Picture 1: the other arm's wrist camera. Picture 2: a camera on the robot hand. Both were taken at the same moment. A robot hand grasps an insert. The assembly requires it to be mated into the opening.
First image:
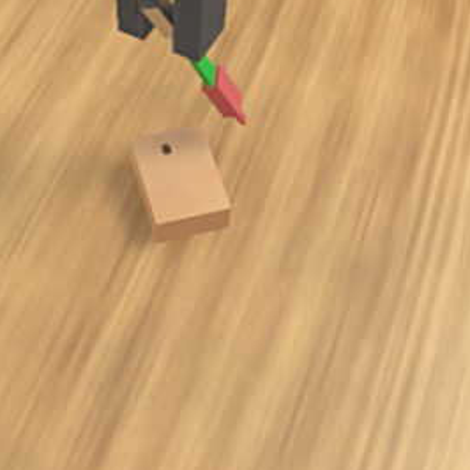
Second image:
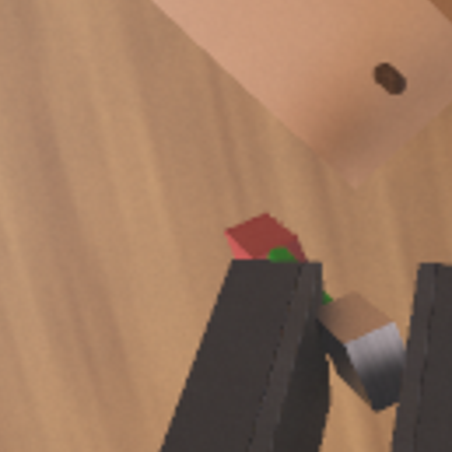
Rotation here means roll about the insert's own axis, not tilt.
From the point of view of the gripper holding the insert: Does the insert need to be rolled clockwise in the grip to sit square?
Yes
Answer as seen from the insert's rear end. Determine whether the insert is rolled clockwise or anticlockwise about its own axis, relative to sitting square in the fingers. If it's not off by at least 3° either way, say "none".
Anticlockwise
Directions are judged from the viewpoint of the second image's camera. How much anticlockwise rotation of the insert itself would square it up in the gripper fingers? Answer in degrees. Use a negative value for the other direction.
-22.0
